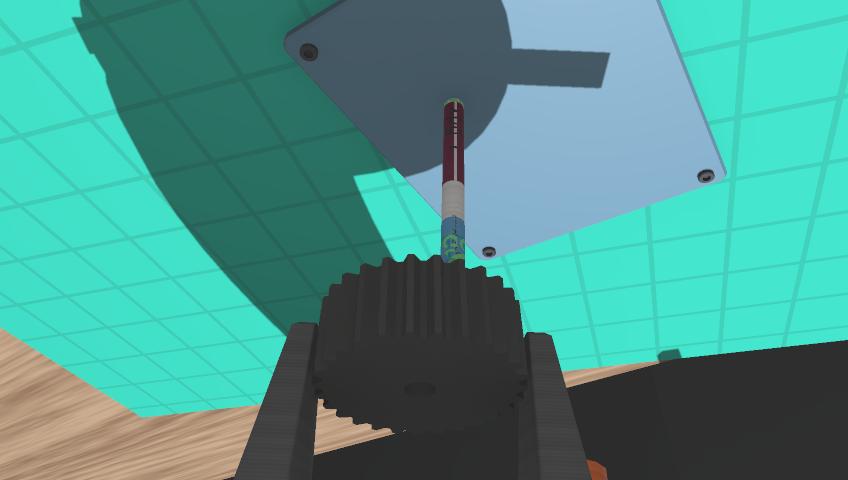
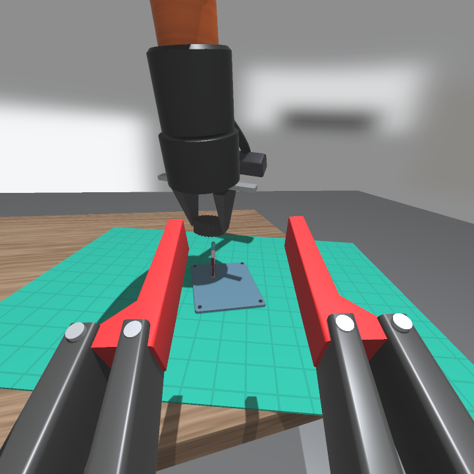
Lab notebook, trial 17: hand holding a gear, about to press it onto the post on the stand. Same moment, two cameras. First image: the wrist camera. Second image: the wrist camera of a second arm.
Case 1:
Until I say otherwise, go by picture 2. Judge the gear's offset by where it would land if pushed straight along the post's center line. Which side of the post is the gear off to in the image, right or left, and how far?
Left, 5.6 mm
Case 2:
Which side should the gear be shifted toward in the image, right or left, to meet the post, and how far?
Right, 5.6 mm
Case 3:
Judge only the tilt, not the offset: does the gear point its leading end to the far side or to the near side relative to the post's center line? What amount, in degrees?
0.5° to the near side
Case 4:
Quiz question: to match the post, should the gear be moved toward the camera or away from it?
Toward it
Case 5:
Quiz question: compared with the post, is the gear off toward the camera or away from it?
Away from it
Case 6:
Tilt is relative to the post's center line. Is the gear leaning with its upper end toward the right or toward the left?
Its upper end is leaning toward the right.
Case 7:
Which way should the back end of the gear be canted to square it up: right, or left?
It should be canted left.
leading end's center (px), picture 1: (420, 316)
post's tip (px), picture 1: (452, 262)
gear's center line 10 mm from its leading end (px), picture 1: (420, 361)
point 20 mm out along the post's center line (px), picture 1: (452, 347)
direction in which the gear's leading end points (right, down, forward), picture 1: [0.00, -0.75, 0.66]
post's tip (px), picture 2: (213, 242)
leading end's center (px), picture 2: (209, 231)
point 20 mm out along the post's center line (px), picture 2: (213, 227)
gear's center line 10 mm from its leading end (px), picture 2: (209, 223)
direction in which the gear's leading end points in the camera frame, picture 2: [-0.10, 0.93, 0.37]
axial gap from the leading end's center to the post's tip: 13.3 mm
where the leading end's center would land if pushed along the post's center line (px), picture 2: (209, 241)
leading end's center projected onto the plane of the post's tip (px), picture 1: (423, 261)
